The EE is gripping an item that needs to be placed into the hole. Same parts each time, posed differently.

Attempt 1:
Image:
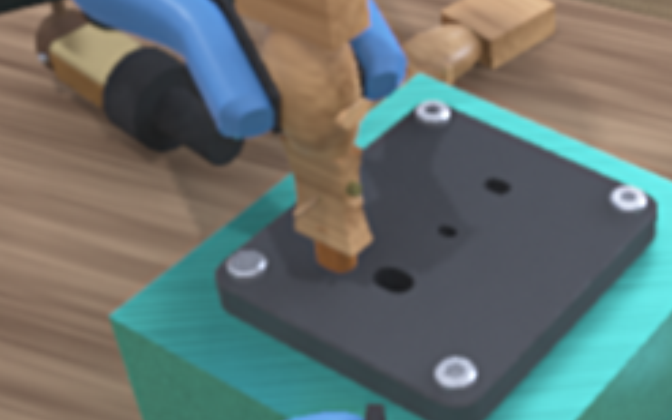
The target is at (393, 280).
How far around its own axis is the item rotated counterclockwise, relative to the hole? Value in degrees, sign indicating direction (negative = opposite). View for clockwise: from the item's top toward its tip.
0.4

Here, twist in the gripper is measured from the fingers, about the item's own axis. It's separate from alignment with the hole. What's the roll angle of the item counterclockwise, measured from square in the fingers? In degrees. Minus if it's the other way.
27.1

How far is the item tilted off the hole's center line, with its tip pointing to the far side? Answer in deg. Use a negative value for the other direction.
-2.2

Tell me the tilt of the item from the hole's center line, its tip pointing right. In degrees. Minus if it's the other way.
-0.3

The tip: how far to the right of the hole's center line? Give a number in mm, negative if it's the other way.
-9.2

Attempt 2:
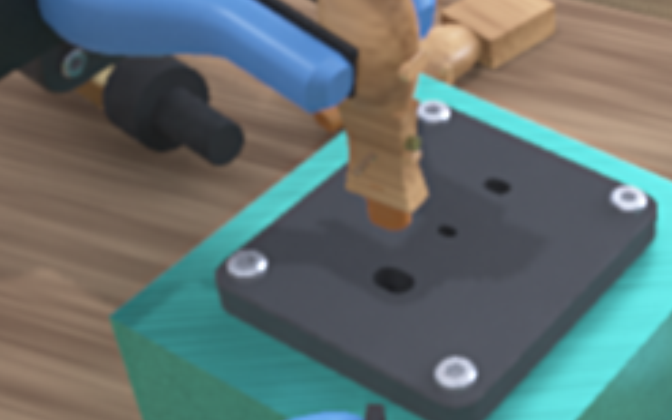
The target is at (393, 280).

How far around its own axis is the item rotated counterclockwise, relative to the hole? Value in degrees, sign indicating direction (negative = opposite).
5.9

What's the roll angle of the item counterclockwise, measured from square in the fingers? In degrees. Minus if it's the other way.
5.9

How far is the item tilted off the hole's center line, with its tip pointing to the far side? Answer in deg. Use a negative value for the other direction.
0.4

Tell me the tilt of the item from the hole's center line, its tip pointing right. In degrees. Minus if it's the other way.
0.4

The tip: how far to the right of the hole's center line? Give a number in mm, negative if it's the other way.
0.5

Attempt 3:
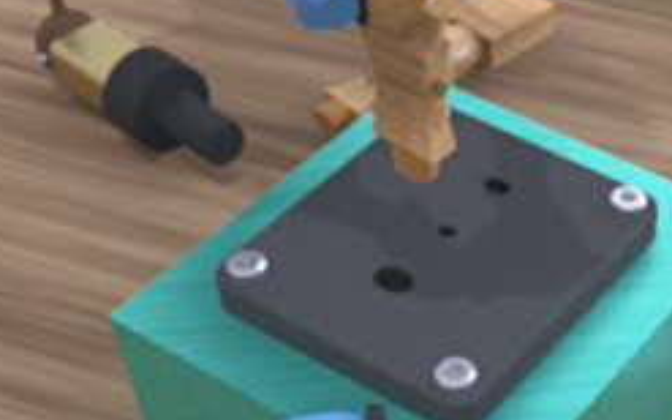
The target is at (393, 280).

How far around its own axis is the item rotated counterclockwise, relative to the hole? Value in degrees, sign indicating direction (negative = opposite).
-4.0

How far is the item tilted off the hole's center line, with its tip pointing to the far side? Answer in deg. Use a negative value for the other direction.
0.0

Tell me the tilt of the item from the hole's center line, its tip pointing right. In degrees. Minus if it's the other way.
0.0

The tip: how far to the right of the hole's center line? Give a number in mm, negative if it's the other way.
5.5

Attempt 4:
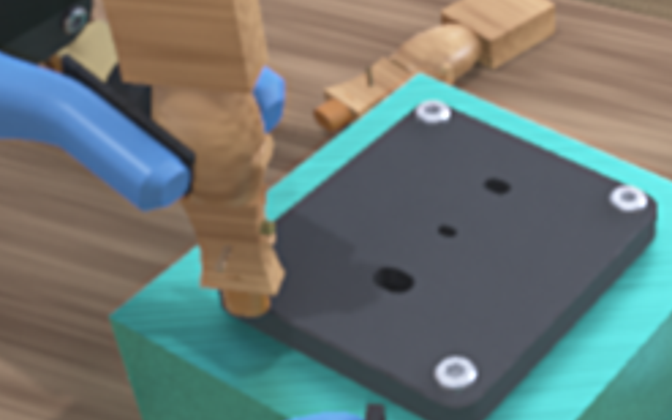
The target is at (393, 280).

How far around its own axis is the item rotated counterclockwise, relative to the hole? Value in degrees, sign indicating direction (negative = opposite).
25.9

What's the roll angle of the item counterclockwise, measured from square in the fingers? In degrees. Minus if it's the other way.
25.9

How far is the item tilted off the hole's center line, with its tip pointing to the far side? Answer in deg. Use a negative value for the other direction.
0.0

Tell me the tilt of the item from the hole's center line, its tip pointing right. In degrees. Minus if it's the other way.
0.0

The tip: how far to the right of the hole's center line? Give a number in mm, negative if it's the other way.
-24.9

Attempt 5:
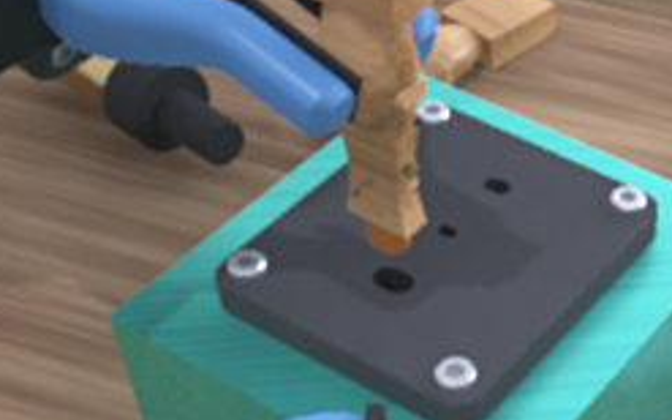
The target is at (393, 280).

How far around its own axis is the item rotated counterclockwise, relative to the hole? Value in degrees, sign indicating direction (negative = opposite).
0.0

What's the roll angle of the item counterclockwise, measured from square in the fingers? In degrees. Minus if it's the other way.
0.0

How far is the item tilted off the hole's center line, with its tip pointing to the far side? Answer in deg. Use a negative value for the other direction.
0.0

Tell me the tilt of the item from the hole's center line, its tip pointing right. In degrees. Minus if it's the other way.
0.0

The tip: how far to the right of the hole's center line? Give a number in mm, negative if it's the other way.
0.0

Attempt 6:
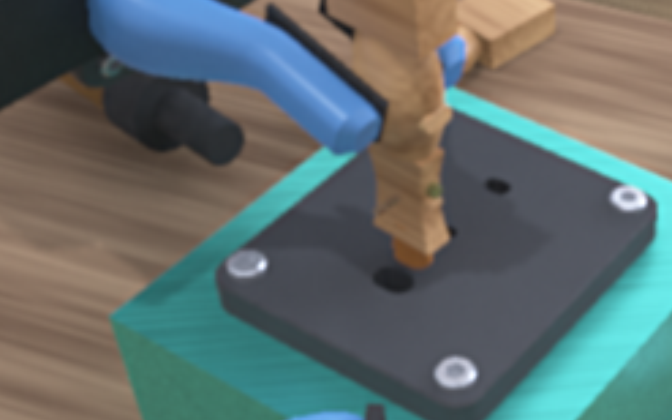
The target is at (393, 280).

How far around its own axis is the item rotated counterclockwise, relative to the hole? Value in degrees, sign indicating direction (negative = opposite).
-4.1

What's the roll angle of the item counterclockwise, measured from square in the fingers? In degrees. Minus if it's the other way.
0.0

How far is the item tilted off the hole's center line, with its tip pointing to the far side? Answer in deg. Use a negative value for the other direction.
0.0

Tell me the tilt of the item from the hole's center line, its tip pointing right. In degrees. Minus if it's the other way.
0.0

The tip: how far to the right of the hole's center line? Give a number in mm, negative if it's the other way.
3.9

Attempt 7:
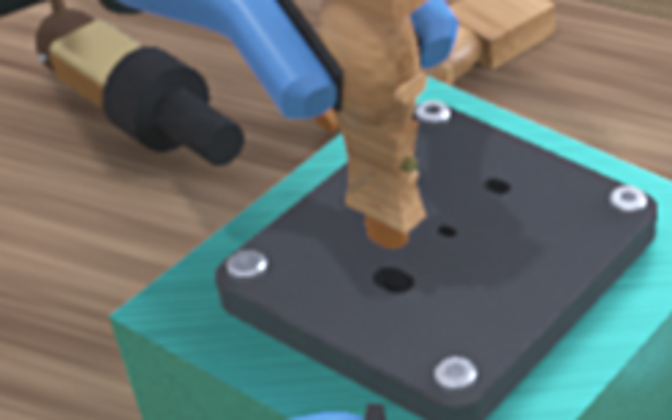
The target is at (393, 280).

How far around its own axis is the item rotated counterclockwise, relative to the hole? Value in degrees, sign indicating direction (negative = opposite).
0.0

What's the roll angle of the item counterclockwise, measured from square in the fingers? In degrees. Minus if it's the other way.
20.4

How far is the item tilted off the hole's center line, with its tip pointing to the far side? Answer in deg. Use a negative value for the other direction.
0.2

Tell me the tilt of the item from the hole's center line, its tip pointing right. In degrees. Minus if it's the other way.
-0.2

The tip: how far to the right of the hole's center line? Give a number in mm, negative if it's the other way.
-0.1

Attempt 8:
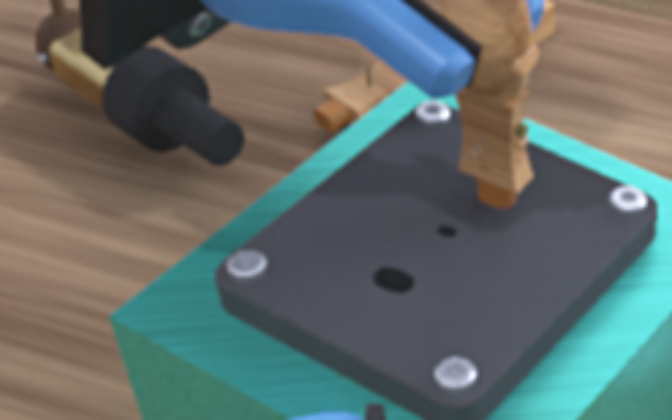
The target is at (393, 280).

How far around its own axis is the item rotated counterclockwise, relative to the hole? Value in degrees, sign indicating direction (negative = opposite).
2.8

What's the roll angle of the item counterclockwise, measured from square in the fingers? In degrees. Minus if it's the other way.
3.4

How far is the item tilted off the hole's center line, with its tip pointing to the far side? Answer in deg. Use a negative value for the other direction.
1.3

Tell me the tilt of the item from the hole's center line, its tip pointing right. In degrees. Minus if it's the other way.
1.6

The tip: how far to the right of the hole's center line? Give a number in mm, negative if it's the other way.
19.4
